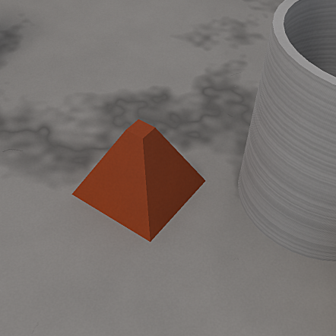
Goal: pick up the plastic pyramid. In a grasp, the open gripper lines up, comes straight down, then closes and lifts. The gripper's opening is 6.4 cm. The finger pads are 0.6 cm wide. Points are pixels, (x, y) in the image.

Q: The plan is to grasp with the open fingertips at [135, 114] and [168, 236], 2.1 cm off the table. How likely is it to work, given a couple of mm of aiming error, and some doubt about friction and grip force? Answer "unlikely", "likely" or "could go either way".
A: could go either way
